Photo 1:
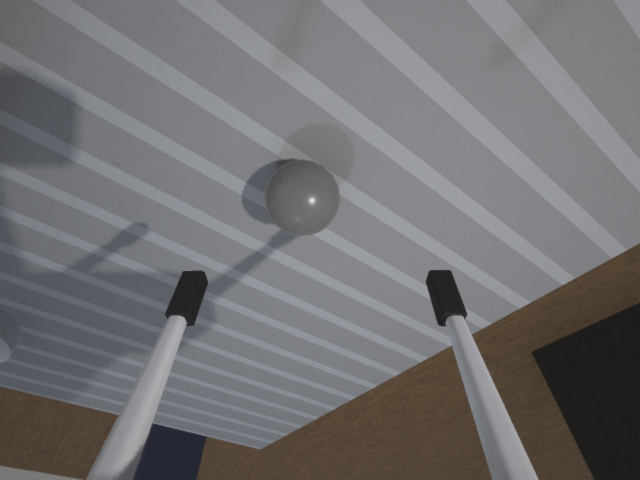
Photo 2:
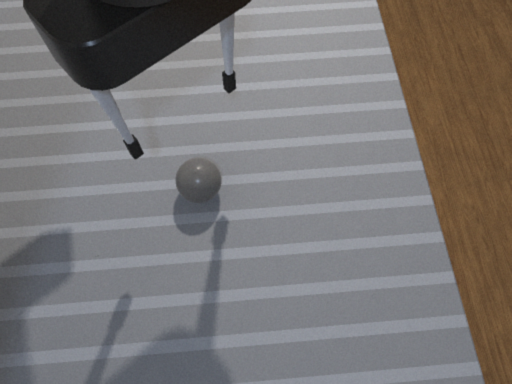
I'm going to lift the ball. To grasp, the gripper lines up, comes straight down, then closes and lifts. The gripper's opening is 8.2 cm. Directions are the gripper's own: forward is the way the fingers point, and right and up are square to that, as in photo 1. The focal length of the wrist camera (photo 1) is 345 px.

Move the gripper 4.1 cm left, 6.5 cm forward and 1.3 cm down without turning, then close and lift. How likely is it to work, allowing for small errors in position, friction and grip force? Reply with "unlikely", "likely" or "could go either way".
unlikely

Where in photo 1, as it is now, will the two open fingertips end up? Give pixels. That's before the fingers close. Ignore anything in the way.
[167, 205] and [318, 204]

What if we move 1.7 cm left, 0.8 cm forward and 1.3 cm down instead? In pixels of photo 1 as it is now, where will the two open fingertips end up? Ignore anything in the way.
[179, 282] and [375, 282]

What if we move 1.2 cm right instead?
[239, 276] and [459, 275]

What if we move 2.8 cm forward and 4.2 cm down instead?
[240, 291] and [399, 290]

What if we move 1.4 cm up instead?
[197, 249] and [434, 248]
